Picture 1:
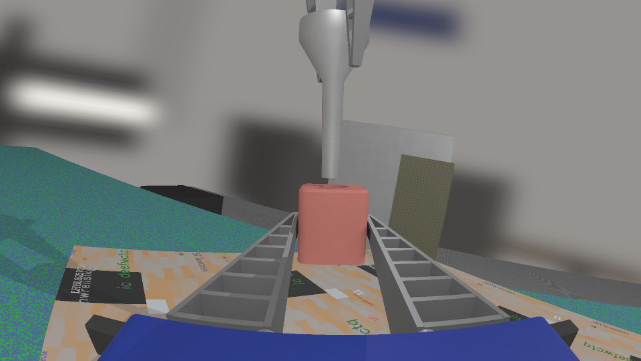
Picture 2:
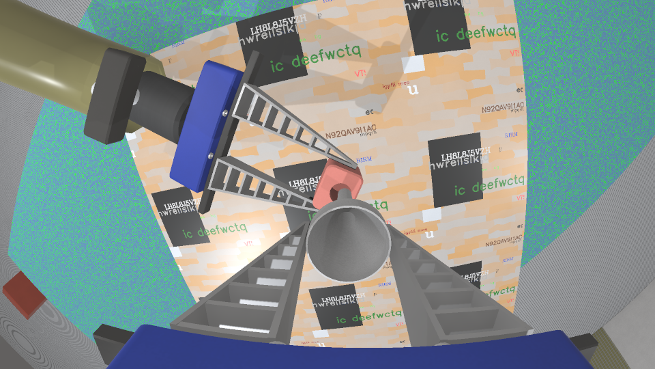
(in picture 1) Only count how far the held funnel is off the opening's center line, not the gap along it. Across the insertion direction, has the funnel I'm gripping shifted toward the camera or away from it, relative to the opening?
It has shifted away from the camera.
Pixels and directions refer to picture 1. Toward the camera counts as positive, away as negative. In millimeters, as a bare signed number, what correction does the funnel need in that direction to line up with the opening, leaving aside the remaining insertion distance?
2
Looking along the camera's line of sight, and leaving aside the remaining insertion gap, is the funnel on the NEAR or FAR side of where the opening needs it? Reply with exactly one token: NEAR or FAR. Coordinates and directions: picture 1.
FAR
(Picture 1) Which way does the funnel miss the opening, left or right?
left
